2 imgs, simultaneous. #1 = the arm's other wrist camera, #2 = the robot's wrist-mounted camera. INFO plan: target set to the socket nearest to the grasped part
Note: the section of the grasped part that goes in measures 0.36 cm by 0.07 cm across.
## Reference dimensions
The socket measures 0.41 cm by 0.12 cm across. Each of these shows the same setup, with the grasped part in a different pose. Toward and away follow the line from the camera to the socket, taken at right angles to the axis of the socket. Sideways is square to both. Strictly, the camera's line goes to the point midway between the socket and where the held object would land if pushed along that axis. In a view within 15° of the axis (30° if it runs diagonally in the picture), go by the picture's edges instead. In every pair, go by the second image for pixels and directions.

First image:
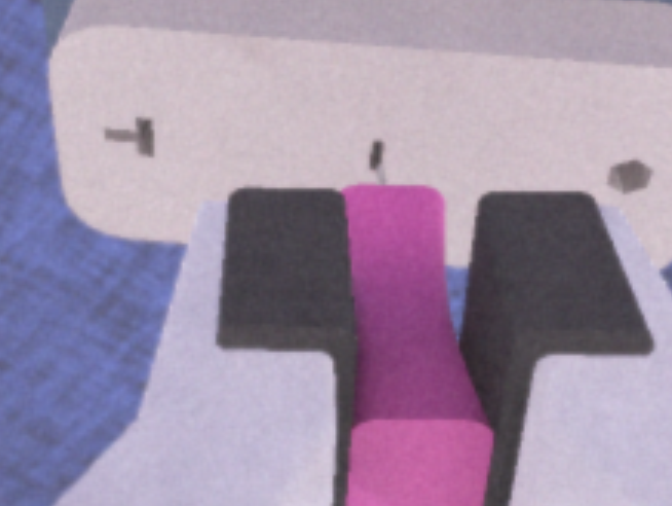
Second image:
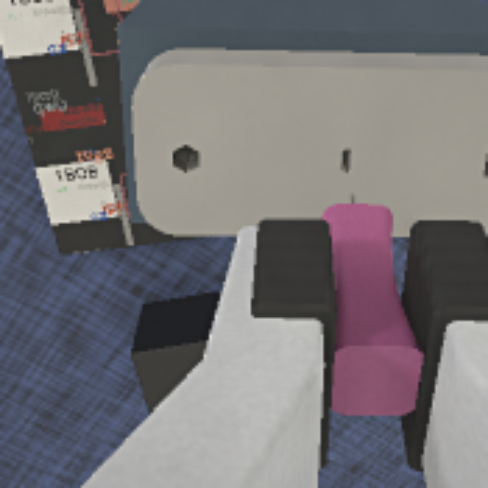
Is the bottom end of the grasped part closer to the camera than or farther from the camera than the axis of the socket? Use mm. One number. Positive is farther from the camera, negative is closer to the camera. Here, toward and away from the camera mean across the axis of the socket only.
3.4
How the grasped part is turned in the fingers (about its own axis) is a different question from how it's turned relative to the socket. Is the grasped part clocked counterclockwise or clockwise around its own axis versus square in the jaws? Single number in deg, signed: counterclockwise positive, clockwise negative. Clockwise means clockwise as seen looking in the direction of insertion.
0
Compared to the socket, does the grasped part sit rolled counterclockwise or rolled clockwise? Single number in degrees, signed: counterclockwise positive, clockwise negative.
2
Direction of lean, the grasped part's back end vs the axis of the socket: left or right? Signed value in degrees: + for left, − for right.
7
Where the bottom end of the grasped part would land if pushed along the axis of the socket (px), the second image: [344, 182]

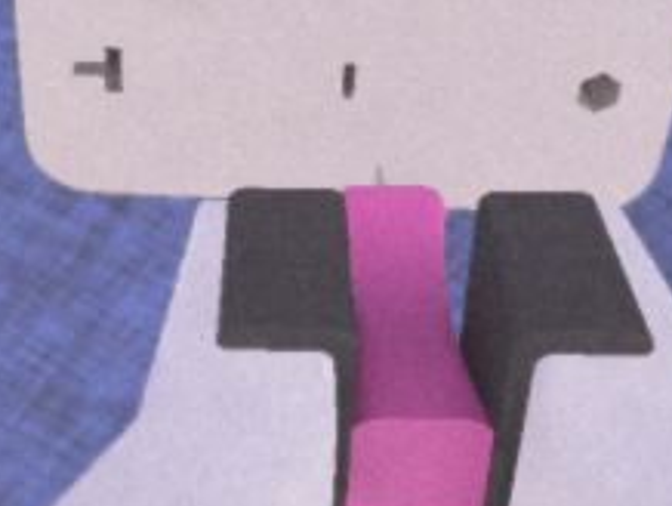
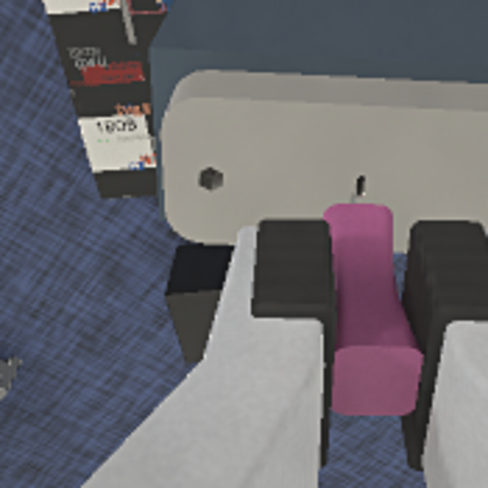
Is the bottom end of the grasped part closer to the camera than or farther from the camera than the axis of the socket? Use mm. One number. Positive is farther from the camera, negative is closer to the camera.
-4.6
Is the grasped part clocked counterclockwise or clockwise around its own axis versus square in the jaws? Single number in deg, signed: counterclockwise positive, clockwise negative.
0
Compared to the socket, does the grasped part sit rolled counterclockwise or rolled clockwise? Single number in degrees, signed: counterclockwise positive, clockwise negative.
2
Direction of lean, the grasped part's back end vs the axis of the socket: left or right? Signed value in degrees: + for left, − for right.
0
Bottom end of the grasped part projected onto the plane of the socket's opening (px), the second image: [347, 164]

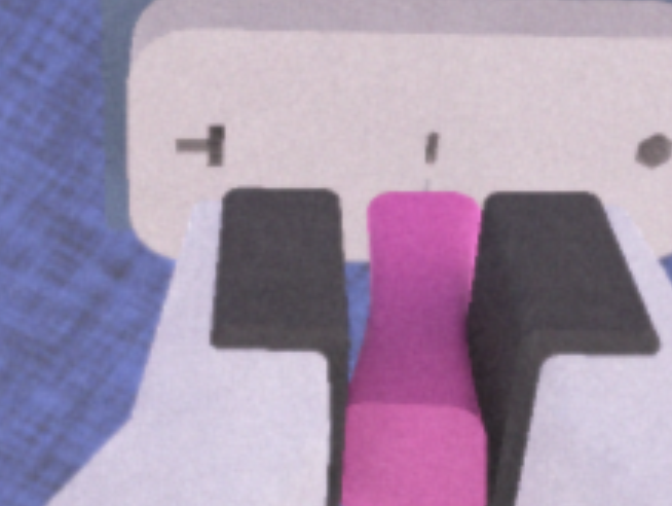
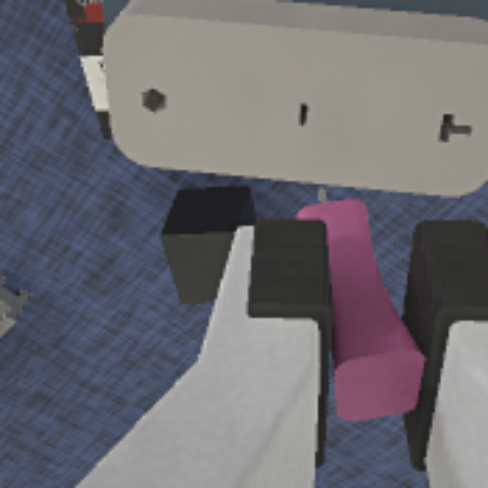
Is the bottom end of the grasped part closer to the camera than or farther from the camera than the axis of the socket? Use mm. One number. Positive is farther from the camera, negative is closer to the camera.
4.3
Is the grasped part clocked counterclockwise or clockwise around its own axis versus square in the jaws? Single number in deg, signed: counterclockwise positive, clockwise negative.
6
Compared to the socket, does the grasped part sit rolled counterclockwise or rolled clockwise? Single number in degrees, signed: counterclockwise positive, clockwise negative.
8
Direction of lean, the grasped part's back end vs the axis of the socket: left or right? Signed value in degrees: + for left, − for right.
-13
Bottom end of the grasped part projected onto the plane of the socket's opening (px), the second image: [327, 140]

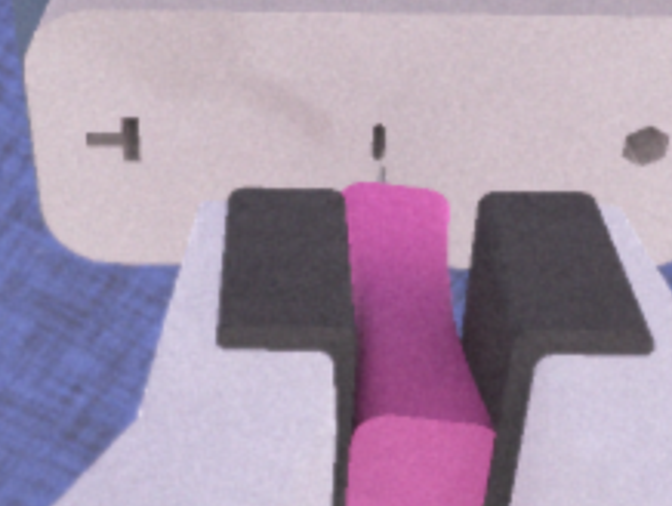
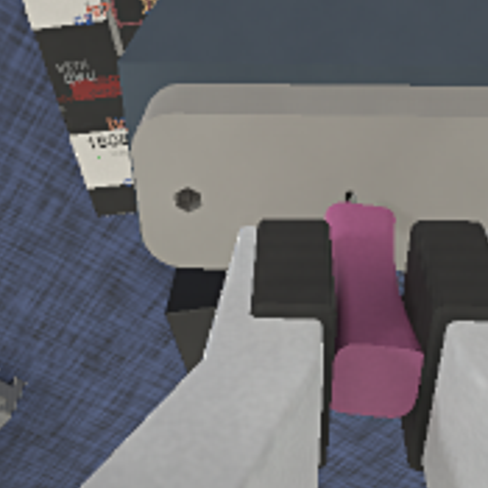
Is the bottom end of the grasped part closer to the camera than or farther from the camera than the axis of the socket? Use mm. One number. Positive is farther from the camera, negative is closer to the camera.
-2.0
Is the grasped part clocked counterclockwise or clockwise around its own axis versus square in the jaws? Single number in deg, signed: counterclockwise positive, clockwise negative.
-8
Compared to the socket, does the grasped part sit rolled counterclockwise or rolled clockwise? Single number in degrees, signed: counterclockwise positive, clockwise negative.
-8
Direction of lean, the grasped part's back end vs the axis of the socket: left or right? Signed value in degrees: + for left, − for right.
0
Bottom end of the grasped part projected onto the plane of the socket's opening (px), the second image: [350, 191]

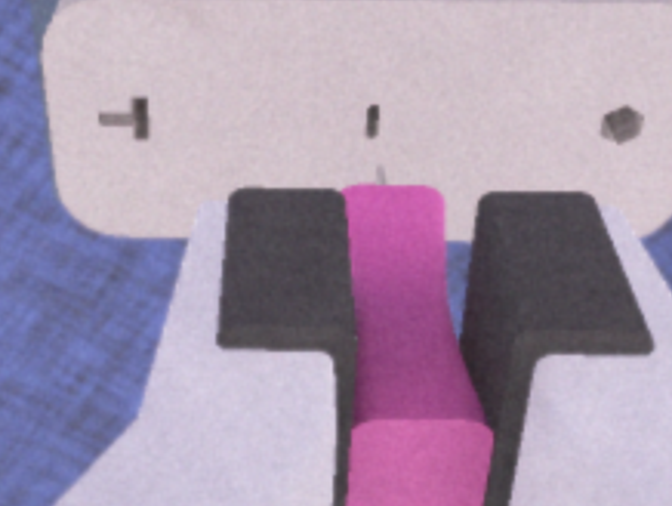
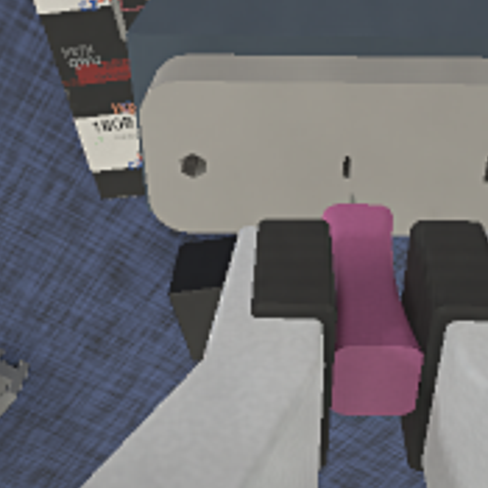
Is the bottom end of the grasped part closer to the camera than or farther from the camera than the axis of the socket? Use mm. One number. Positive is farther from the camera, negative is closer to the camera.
0.0
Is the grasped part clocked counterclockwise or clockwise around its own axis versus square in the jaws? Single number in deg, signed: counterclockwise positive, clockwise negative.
0
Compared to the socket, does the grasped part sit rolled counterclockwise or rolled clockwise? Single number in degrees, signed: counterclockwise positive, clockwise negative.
0
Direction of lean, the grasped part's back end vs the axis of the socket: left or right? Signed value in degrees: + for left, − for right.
0
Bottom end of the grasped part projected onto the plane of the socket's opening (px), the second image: [347, 167]
